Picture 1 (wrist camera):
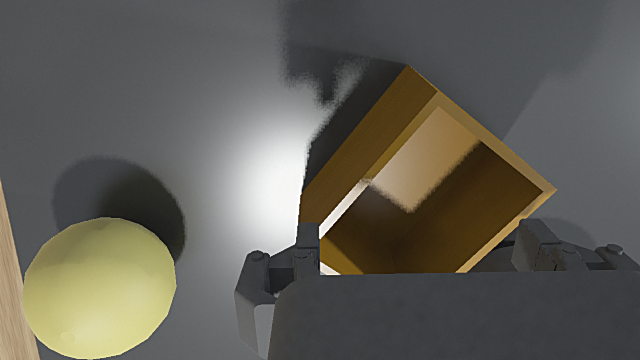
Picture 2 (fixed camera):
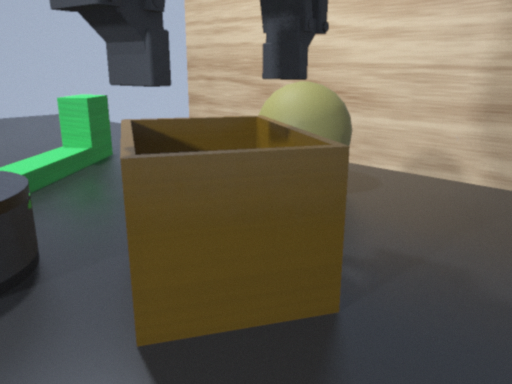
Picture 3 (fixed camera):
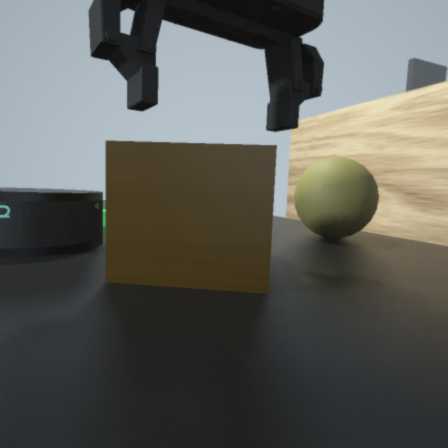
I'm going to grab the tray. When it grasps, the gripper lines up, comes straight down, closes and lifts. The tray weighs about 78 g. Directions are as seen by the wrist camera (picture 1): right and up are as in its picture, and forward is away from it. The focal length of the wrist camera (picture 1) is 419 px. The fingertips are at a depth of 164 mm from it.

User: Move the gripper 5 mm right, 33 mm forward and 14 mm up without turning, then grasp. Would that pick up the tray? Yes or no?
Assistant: No

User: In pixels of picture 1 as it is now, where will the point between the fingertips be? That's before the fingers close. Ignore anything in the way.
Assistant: [411, 202]

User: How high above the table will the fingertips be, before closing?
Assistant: 41 mm
